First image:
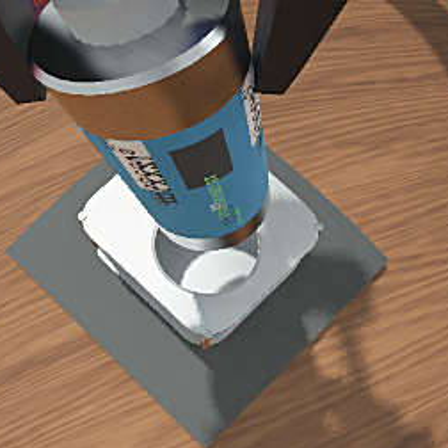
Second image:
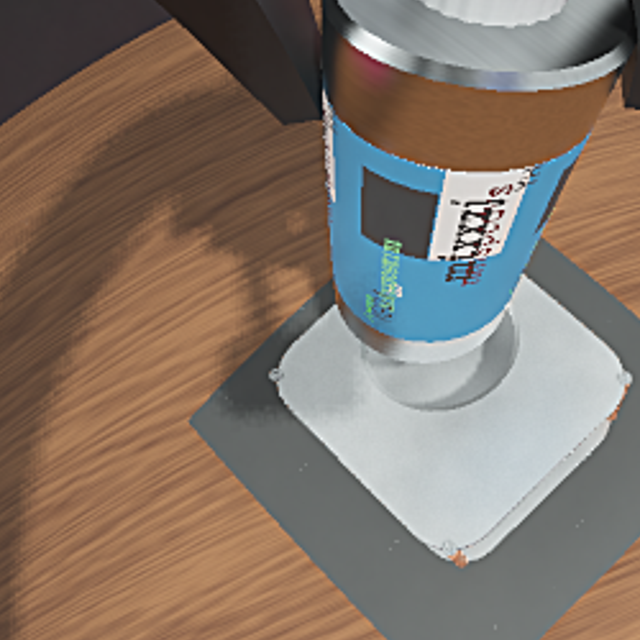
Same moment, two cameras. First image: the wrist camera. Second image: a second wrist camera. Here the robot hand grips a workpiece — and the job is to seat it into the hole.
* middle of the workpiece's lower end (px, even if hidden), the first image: [210, 198]
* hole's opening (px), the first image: [207, 242]
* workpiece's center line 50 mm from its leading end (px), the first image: [185, 138]
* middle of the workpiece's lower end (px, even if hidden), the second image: [421, 287]
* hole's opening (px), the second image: [439, 336]
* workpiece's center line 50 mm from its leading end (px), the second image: [439, 190]
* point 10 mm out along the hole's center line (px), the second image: [435, 324]
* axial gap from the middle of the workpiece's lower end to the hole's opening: 46.0 mm
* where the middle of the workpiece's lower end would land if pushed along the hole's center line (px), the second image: [439, 347]
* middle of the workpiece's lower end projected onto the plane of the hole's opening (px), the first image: [206, 234]
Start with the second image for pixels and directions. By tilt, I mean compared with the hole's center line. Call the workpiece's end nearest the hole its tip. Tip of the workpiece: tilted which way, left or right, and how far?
12° to the left
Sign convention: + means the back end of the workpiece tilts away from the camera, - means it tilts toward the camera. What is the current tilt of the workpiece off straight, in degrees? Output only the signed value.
-4
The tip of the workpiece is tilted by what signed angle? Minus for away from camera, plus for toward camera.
-4°
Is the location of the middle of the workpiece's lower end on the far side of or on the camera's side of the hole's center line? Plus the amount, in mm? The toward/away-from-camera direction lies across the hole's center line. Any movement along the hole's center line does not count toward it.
camera's side, 4.6 mm
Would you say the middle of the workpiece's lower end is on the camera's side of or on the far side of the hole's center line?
camera's side
